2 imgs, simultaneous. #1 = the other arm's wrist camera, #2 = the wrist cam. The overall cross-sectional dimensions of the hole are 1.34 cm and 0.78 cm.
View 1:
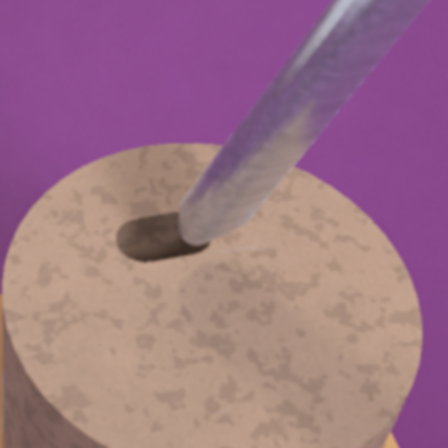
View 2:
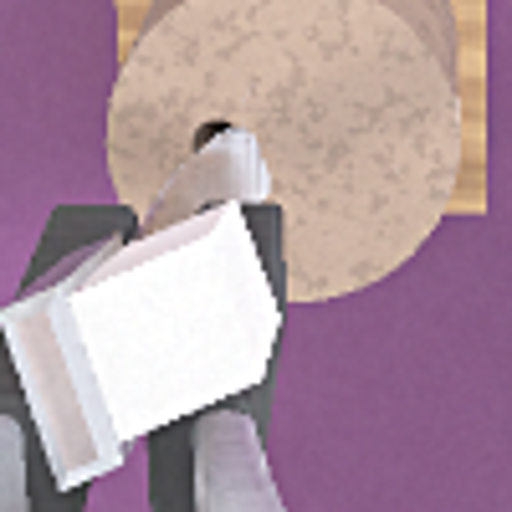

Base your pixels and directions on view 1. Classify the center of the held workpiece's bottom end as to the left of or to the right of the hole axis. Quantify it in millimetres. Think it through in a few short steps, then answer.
Leading end at (199, 231), hole at (164, 236)
Gap along the axis ≈ 5.9 mm
Pushed straight in, it lands at (193, 259)
Its miss has a component of 33.3 px to the right
Scale that way ≈ 7.52 px/mm
Offset = 33.3 / 7.52 = 4.4 mm
Answer: 4.4 mm right

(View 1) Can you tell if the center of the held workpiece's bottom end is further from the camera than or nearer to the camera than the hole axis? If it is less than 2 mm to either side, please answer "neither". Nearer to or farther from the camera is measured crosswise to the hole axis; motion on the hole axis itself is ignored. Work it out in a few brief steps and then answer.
View 1: leading end at (199, 231), hole at (164, 236)
View 2: leading end at (244, 163), hole at (218, 160)
Let g be the gap along the axis, d the offset away from view 1's camera, and s the offset to the right in view 1
s ≈ 4.4 mm
In view 1 it looks 1.4 mm out along the axis: 0.65 g + 0.76 d - 0.02 s = 1.4
In view 2 it looks 3.8 mm across the axis (right is positive): -0.98 d + 0.19 s = 3.8
Solving: g = 5.8 mm, d = -3.0 mm
Answer: nearer

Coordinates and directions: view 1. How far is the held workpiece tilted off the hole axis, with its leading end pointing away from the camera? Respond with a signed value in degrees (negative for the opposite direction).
-8

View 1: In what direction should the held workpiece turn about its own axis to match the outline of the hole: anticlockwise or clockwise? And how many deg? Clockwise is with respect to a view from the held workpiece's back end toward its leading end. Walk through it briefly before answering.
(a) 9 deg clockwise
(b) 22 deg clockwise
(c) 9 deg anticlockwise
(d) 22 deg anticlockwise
Across its leading end, its midline runs from (190, 220) to (207, 242)
Matched to the hole, that would run from (194, 220) to (203, 242)
So it's rolled about 22° anticlockwise
Answer: b

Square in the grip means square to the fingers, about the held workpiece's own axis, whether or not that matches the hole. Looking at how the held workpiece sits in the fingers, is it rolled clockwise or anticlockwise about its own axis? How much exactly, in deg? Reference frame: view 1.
22 deg anticlockwise
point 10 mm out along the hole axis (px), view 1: (172, 186)
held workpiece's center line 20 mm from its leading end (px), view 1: (282, 125)
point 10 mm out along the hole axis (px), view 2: (209, 193)
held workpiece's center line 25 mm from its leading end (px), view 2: (230, 180)
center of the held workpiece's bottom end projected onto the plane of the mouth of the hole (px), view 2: (249, 144)
